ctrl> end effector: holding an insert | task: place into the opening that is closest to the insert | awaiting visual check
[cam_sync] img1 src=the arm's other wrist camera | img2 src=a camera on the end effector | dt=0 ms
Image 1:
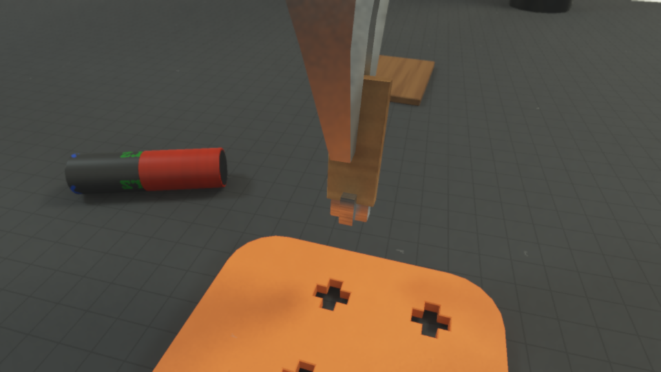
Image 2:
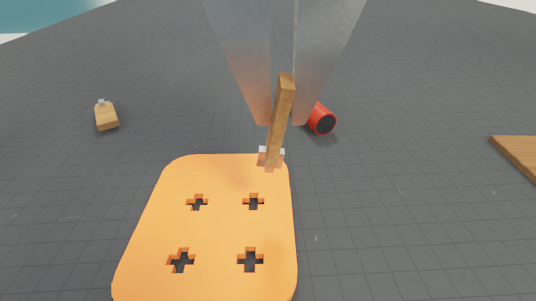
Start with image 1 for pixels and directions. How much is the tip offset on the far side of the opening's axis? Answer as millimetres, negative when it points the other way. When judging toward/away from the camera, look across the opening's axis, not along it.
7.6
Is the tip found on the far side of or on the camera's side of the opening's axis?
far side
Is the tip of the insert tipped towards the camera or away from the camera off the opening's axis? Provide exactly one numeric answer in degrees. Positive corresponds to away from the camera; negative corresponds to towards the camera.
-9.7
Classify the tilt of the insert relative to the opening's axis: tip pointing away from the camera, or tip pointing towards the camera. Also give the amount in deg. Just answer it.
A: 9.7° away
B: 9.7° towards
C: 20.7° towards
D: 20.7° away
B
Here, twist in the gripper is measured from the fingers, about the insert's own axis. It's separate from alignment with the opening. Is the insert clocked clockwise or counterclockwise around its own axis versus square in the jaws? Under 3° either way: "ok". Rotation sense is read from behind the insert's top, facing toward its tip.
ok
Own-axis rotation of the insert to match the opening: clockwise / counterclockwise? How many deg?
0.0°
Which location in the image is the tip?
(349, 215)
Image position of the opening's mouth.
(331, 293)
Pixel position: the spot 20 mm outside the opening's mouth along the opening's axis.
(331, 252)
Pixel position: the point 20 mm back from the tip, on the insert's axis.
(355, 153)
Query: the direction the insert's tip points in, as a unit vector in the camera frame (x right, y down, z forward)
[-0.05, 0.88, 0.47]
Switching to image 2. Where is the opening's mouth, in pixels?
(253, 200)
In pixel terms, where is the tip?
(268, 164)
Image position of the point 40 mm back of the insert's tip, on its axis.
(286, 81)
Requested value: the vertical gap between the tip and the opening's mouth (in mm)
28.0 mm
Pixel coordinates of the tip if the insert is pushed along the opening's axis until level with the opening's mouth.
(269, 205)
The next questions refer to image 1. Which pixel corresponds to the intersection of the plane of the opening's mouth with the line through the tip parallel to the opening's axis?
(346, 275)
